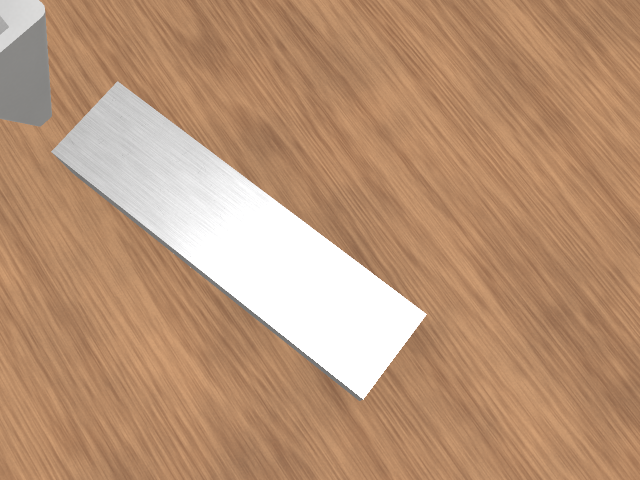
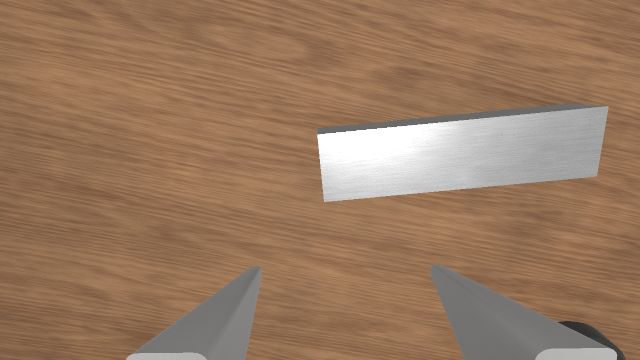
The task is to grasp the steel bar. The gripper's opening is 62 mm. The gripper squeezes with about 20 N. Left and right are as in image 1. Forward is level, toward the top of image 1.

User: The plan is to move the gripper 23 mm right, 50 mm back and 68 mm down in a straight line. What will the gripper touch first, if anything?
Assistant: Nothing
